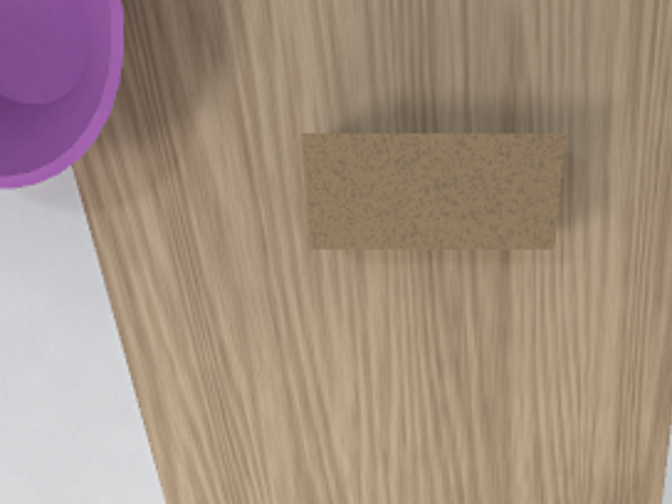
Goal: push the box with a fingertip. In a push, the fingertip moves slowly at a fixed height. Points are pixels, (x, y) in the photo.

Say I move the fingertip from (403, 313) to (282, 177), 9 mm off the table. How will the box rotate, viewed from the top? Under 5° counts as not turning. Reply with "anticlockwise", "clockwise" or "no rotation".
clockwise
